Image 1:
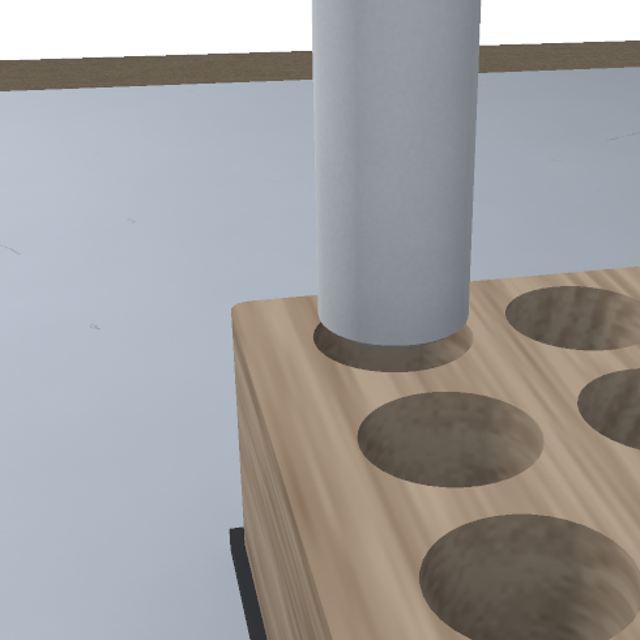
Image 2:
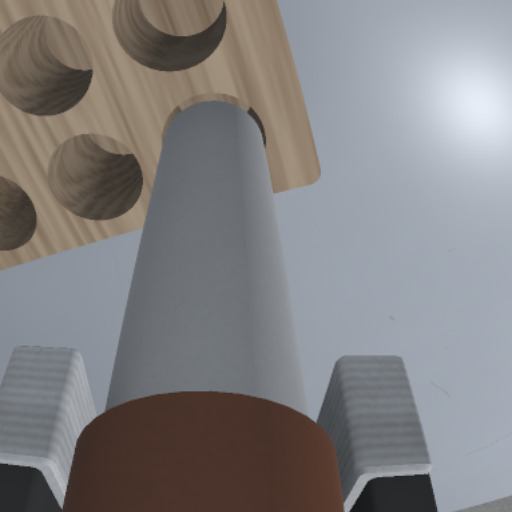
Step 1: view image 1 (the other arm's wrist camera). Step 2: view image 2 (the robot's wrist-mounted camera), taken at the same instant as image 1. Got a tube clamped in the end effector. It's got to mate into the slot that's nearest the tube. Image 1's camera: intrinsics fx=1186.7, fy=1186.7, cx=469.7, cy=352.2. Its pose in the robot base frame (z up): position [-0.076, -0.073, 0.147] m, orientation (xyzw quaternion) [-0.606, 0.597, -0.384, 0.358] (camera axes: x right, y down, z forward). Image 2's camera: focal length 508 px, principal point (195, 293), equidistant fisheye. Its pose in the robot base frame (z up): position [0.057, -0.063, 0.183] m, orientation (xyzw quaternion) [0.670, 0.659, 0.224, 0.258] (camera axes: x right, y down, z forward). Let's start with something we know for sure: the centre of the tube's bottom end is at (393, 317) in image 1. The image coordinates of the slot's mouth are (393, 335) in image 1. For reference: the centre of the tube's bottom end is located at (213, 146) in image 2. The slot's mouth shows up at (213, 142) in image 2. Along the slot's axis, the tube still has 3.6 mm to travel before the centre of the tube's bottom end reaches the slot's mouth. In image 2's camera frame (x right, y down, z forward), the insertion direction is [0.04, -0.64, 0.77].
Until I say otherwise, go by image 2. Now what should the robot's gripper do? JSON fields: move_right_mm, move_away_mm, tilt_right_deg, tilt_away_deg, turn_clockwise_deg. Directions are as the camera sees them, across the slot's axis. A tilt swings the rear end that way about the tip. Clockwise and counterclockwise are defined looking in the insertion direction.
{"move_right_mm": 0.0, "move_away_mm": 0.4, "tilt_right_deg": 0, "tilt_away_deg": 0, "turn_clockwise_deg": 0}

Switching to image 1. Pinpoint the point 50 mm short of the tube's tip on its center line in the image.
(396, 24)

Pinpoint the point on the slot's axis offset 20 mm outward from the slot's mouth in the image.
(394, 227)

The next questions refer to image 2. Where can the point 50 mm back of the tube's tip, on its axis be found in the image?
(211, 258)

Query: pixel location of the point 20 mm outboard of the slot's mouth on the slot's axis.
(213, 175)

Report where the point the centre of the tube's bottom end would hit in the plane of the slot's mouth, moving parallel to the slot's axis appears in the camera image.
(213, 140)

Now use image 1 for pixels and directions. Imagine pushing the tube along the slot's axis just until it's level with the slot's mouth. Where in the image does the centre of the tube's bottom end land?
(393, 336)

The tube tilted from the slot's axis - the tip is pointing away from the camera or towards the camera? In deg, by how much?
0°
